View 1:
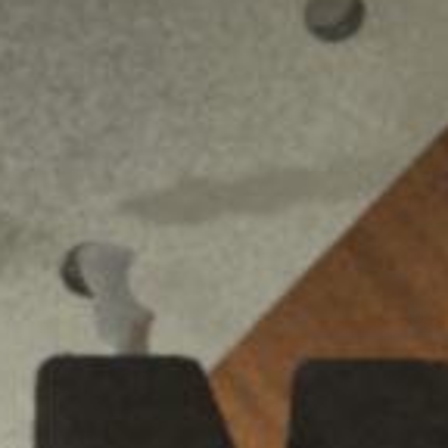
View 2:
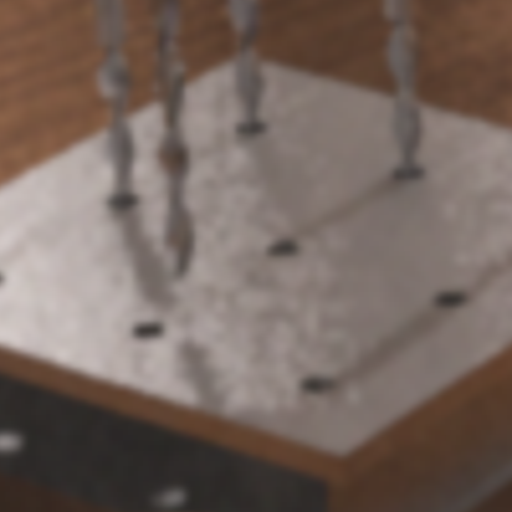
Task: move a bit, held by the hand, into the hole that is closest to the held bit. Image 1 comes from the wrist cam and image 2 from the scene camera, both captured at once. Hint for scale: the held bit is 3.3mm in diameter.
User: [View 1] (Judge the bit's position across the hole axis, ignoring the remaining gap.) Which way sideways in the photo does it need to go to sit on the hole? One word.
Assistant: left

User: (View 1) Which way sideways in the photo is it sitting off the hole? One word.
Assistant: right

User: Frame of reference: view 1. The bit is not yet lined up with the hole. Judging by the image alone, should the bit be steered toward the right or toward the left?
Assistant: Toward the left

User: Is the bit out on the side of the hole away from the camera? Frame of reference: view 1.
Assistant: No
